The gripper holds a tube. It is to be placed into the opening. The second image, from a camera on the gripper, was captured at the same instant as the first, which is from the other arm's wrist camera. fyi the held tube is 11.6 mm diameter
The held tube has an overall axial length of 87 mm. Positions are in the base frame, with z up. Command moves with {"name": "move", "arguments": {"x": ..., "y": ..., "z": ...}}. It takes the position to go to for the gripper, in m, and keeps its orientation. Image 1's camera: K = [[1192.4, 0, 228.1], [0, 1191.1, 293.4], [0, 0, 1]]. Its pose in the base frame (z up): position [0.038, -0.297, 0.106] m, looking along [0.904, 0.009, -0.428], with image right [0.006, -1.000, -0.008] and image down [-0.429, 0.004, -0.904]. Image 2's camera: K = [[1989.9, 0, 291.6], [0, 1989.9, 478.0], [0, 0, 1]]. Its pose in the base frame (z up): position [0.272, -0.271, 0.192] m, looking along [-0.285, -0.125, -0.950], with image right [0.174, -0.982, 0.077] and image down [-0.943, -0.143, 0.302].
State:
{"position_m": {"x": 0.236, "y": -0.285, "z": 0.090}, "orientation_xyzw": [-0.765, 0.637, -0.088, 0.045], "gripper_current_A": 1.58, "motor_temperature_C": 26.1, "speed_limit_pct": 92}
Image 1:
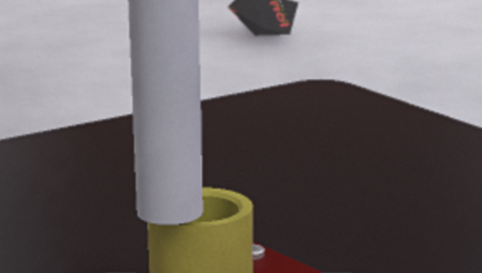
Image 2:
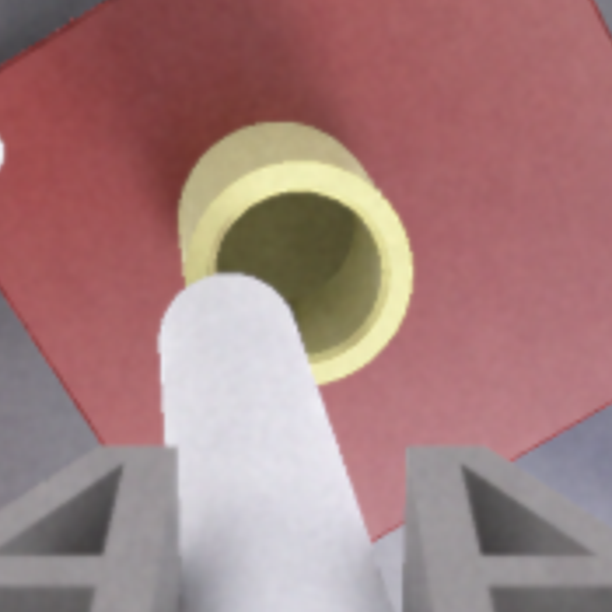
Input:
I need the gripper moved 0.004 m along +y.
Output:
{"name": "move", "arguments": {"x": 0.236, "y": -0.281, "z": 0.090}}
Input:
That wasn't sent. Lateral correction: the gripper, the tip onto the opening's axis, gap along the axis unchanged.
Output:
{"name": "move", "arguments": {"x": 0.242, "y": -0.290, "z": 0.090}}
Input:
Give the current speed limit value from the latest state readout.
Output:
92%
